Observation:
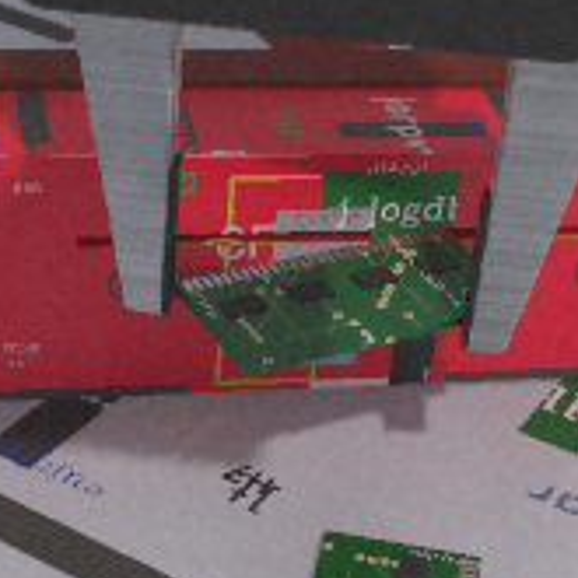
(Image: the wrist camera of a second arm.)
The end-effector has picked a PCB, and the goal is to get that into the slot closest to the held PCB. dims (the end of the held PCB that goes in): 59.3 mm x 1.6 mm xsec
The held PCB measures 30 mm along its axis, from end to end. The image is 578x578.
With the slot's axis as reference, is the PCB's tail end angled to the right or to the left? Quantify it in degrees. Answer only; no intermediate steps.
16° right
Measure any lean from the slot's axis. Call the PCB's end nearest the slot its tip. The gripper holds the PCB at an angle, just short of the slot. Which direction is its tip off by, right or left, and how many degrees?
Left, 16 degrees
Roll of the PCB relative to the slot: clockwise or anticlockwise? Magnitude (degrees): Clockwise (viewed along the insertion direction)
0°
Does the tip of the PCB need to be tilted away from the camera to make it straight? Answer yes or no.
yes
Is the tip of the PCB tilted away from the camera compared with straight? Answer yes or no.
no
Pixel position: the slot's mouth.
(229, 239)
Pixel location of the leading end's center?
(312, 256)
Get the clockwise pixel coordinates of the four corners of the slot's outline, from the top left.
(77, 236), (376, 230), (374, 241), (76, 248)
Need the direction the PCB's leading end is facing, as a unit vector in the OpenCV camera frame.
[-0.48, -0.51, 0.71]
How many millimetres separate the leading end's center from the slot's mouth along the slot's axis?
15.2 mm
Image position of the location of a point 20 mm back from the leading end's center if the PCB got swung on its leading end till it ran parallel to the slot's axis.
(334, 313)
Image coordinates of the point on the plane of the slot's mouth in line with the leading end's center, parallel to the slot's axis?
(297, 216)
